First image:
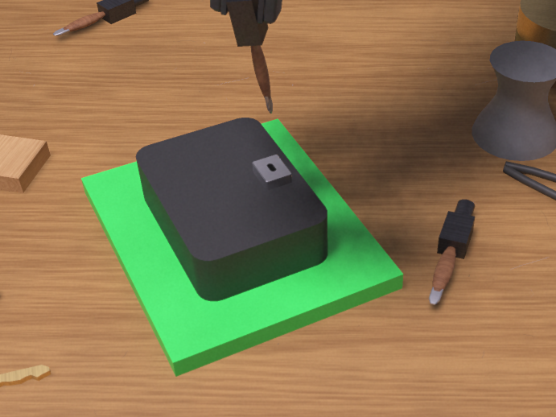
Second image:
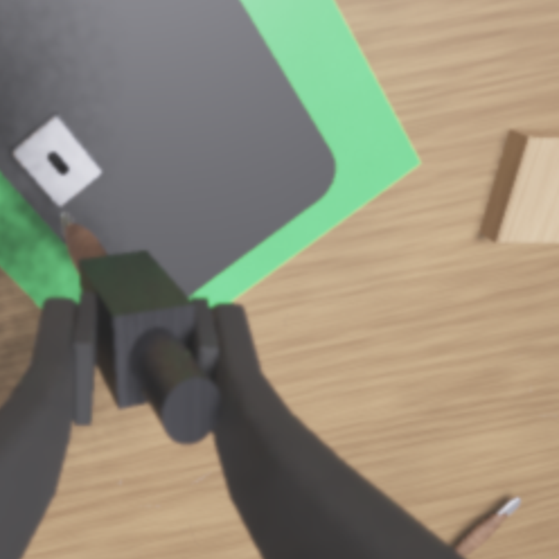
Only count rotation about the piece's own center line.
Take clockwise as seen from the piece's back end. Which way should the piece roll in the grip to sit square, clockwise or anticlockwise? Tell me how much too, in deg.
clockwise, 4.3°
